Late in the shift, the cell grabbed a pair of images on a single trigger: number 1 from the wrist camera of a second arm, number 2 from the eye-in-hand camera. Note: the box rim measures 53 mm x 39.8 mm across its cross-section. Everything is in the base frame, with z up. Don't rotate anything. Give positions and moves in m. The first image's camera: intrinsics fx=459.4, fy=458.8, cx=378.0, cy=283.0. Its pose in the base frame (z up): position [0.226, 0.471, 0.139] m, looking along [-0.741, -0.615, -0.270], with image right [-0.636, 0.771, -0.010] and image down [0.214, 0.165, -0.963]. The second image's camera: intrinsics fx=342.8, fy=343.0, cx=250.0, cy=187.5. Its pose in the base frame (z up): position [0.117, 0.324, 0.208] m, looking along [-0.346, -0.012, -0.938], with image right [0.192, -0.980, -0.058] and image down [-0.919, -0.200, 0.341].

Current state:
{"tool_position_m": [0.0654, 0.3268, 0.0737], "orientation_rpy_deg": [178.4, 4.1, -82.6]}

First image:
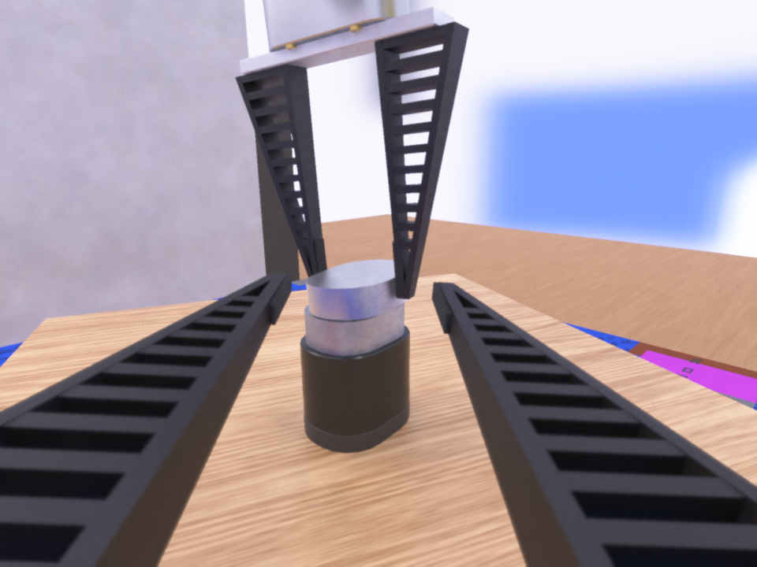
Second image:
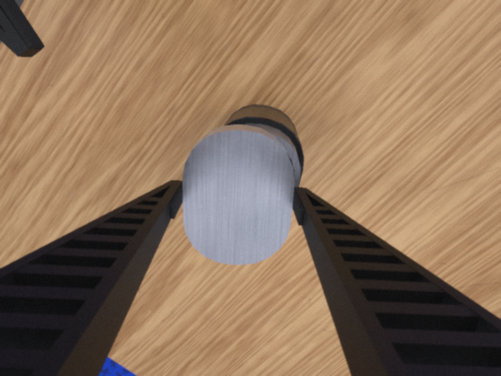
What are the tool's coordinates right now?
[0.0654, 0.3268, 0.0737]

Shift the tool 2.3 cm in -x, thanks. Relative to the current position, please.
[-0.0230, 0.0000, 0.0000]
